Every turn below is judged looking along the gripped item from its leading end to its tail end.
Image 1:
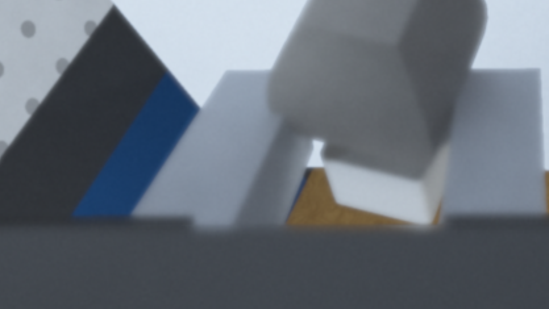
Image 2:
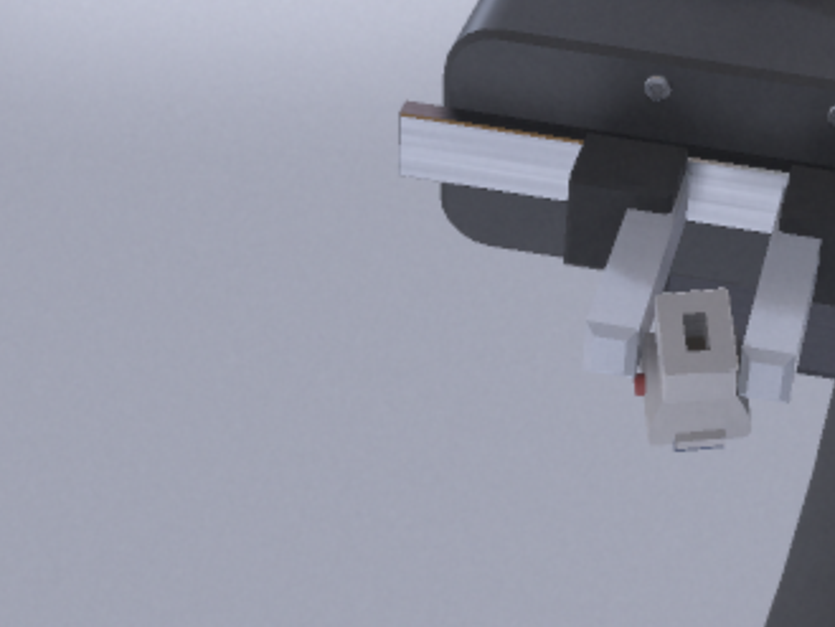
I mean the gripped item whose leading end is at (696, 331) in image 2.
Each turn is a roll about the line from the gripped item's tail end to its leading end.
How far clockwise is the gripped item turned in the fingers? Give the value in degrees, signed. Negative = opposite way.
-17
